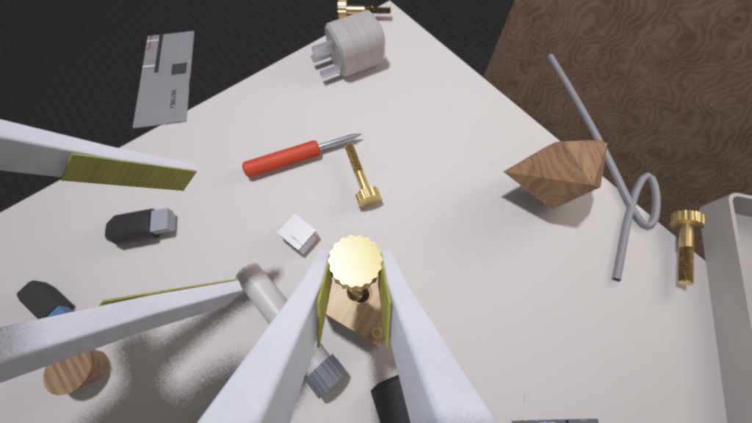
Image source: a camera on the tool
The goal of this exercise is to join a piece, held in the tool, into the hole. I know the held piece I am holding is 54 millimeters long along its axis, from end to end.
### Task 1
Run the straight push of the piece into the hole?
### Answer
Not yet. Swing the piece's rear end 4.1 deg left and 4.9 deg toward the bottom of the picture, pivoting on its bottom. Shift the piece 2.3 mm right and 2.2 mm toward the top of the picture. Then slide it straight in.
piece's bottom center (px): (354, 293)
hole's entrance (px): (361, 294)
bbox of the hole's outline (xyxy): [352, 285, 369, 302]
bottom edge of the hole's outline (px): (361, 302)
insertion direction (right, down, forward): [0.00, 0.38, 0.93]
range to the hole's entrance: 18.4 cm
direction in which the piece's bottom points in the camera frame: [-0.07, 0.45, 0.89]
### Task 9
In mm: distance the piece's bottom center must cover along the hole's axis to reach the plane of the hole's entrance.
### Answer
Can't tell exactly from nearly end-on: about 15 to 35 mm. A look from the side would settle it.
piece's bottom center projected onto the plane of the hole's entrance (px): (357, 298)
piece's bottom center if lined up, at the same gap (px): (359, 288)
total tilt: 6.3 deg
